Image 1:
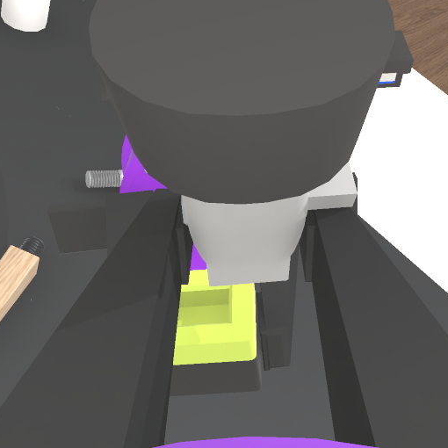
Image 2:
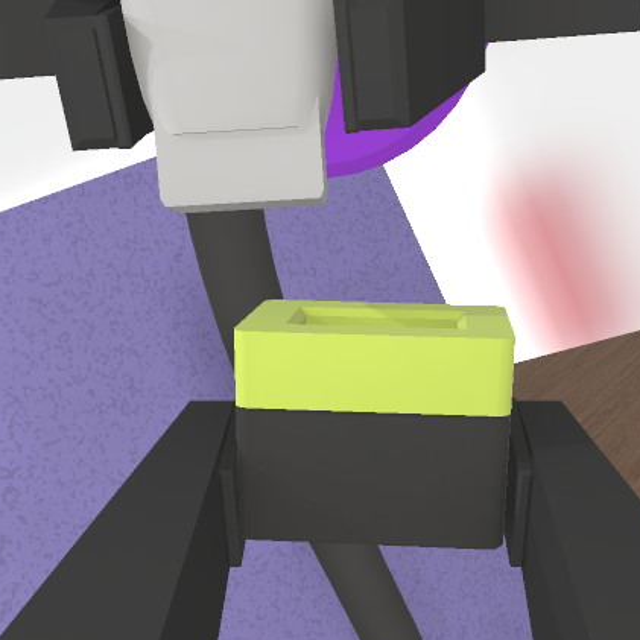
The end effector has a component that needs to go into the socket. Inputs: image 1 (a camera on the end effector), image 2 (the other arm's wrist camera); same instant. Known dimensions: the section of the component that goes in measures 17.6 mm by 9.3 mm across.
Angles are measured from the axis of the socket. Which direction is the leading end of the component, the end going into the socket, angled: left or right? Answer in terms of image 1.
left
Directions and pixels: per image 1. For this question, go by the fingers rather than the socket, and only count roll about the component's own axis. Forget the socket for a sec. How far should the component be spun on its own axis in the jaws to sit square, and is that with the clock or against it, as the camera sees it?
4 degrees with the clock
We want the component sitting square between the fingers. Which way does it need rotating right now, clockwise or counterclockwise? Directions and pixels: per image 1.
It needs rotating clockwise, by 4°.
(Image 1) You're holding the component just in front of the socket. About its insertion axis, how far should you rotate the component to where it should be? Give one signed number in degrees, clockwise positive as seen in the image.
+4°
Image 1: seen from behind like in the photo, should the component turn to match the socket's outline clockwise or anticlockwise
clockwise
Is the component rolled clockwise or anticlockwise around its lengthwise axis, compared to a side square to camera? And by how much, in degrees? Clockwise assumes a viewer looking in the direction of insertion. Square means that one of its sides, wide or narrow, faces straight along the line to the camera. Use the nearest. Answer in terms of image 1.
anticlockwise, 4 deg
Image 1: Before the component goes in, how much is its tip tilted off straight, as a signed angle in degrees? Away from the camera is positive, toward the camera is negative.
+9°
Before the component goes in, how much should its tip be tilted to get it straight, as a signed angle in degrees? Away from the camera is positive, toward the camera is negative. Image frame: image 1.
-9°
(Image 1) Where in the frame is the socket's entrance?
(191, 305)
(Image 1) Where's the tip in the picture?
(247, 266)
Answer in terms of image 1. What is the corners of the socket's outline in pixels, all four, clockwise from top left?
(156, 291), (228, 286), (228, 320), (151, 325)
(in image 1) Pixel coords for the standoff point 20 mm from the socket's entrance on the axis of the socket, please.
(176, 251)
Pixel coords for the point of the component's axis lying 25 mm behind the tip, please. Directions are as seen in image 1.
(245, 198)
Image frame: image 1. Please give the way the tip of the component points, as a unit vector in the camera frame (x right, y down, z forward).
[0.00, 0.61, 0.79]
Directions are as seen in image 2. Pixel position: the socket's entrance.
(379, 317)
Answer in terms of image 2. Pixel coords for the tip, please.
(248, 205)
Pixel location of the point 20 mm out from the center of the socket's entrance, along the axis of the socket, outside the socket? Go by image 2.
(382, 136)
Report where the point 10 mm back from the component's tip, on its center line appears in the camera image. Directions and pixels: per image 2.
(241, 113)
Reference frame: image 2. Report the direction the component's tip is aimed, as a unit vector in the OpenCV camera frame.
[0.06, 0.99, 0.15]
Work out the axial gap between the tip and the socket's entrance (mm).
12.3 mm
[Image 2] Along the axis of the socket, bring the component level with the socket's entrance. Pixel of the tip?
(250, 314)
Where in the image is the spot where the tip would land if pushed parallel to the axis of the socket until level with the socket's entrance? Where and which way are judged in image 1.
(252, 298)
